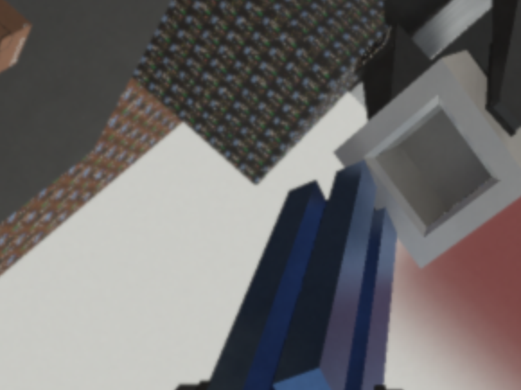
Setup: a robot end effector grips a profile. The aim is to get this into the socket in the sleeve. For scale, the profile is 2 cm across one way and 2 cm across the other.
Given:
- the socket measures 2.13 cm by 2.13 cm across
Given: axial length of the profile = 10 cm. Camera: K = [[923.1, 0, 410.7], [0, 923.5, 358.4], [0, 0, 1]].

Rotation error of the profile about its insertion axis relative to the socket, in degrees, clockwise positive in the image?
+18
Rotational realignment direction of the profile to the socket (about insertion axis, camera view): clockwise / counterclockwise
counterclockwise
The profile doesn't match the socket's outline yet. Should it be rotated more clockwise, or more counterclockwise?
It should be rotated more counterclockwise.
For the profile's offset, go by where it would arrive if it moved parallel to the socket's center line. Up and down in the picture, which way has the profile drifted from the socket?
Down
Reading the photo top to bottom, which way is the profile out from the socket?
Toward the bottom
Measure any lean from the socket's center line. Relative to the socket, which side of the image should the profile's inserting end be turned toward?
Right
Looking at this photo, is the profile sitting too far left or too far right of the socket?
It's sitting too far left.
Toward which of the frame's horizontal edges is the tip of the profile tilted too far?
Toward the top edge
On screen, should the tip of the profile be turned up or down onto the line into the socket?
down
